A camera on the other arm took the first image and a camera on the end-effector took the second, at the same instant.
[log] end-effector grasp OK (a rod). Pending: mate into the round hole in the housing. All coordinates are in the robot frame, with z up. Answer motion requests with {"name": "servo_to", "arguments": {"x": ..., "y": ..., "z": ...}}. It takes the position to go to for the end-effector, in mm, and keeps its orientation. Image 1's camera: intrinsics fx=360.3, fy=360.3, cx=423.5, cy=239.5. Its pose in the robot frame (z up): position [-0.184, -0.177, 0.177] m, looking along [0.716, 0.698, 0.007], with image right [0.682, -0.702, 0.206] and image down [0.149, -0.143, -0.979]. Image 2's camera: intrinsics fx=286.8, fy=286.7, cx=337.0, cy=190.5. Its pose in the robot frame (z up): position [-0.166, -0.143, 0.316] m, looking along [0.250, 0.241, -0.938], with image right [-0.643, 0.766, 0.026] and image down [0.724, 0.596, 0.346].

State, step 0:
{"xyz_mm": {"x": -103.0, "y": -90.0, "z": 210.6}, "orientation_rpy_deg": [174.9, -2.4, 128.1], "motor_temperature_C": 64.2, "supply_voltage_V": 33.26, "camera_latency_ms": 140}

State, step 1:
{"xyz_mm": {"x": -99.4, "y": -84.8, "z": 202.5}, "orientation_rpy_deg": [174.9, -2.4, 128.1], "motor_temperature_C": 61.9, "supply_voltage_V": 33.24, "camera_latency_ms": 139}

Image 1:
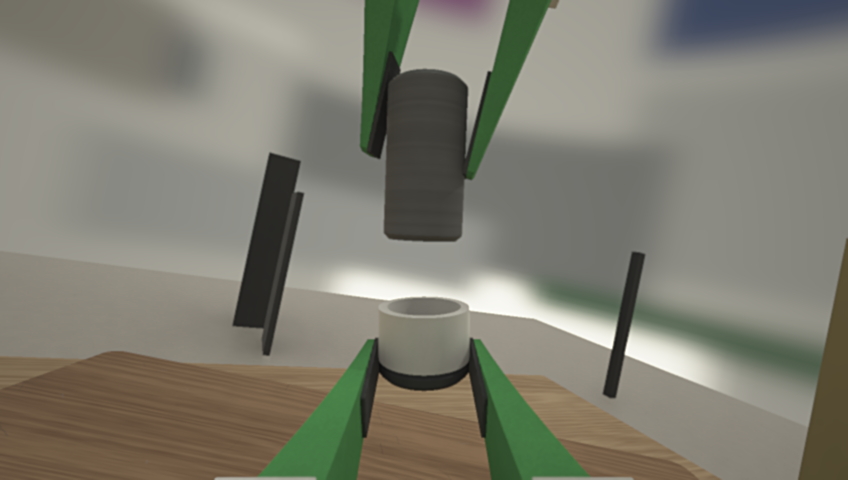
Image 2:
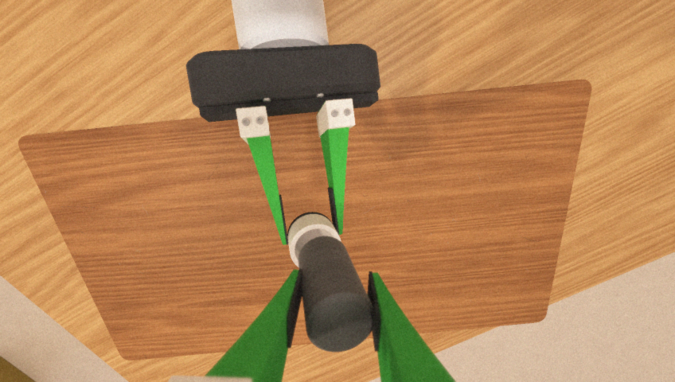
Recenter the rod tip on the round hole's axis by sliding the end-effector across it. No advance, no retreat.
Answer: {"name": "servo_to", "arguments": {"x": -93.9, "y": -80.0, "z": 203.1}}

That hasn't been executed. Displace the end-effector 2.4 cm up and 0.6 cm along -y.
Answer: {"name": "servo_to", "arguments": {"x": -99.4, "y": -90.8, "z": 226.5}}

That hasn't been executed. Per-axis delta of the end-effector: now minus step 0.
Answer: {"x": 3.6, "y": 5.2, "z": -8.1}
